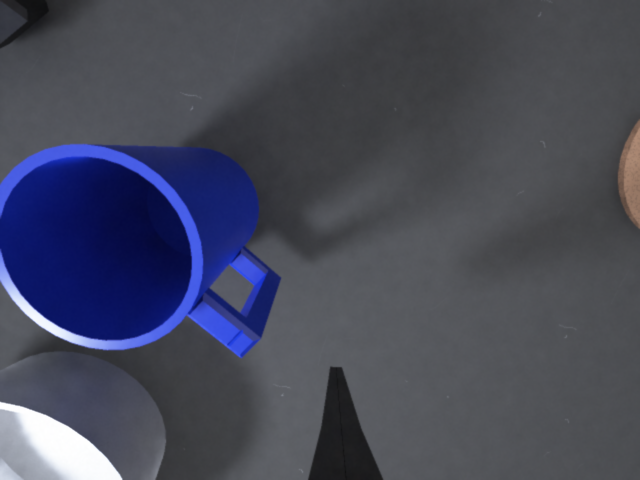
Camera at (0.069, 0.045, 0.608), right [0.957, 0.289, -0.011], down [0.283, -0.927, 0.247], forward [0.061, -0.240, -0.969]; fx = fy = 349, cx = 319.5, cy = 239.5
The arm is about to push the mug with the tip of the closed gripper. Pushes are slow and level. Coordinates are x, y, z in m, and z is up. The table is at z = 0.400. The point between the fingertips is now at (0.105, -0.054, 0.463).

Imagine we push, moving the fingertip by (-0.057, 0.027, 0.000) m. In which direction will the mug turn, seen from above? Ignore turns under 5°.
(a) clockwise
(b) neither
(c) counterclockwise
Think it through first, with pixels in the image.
The push goes from (335, 378) to (231, 295).
In the image, it goes mostly left.
The center of mass is at (181, 230). Projected to the push's height, it's at (164, 239).
The push's line passes through the center of mass.
Pushing left, through the center of mass, slides it with almost no turn.
Answer: b

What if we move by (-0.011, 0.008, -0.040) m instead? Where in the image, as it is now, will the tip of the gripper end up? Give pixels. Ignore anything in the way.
(318, 319)

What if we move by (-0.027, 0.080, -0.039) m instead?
(328, 190)

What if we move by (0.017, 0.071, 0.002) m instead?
(421, 252)

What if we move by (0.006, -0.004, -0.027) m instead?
(341, 356)

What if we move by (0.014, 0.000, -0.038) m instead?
(356, 343)

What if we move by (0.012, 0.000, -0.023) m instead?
(355, 357)

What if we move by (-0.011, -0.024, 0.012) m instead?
(296, 433)
